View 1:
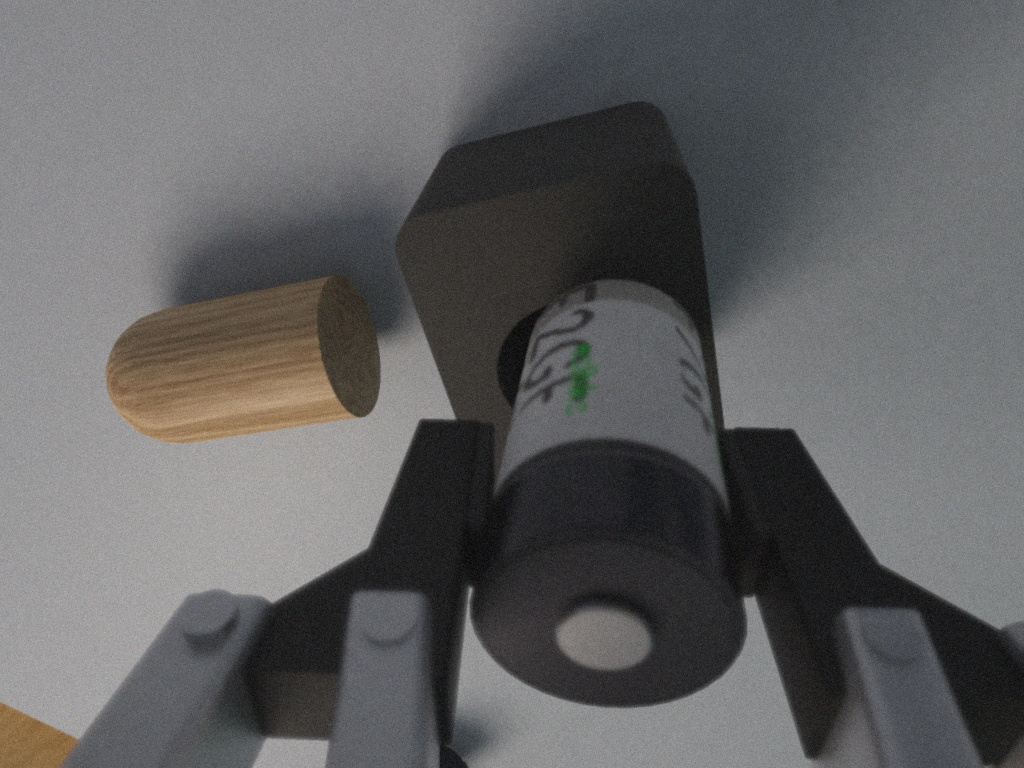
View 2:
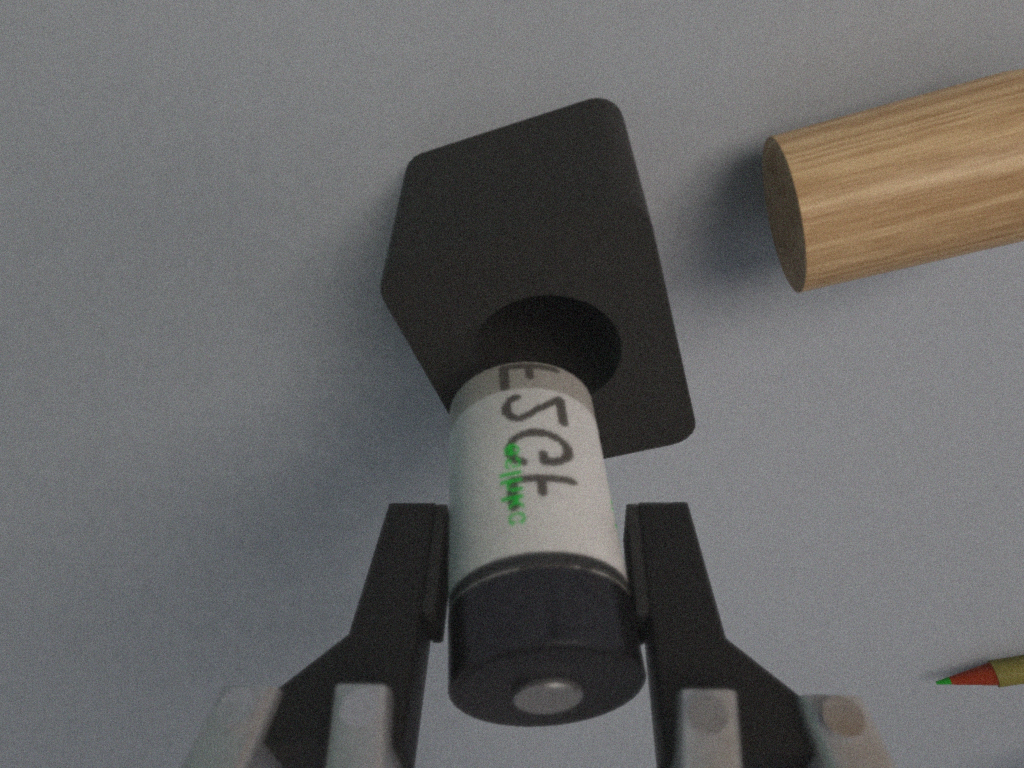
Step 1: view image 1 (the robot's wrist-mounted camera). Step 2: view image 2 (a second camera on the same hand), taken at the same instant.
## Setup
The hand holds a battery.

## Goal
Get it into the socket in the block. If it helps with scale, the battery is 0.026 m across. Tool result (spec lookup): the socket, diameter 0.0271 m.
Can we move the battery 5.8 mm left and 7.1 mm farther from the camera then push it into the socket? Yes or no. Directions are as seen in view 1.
No. Tilt the battery's rear end 3.3° right, pivoting on its tip. Then make that move, and guide it straight in.
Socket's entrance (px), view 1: (577, 372)
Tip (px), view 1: (613, 356)
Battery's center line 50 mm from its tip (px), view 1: (604, 629)
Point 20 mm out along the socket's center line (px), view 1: (577, 447)
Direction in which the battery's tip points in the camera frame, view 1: [0.14, -0.55, 0.83]
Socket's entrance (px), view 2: (546, 355)
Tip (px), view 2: (521, 413)
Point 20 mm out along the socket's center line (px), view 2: (551, 438)
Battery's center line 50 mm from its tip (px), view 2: (547, 690)
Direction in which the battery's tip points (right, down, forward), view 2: [-0.06, -0.69, 0.72]
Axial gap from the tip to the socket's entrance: 7.0 mm
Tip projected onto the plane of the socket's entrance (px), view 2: (520, 386)
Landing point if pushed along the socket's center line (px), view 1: (611, 333)
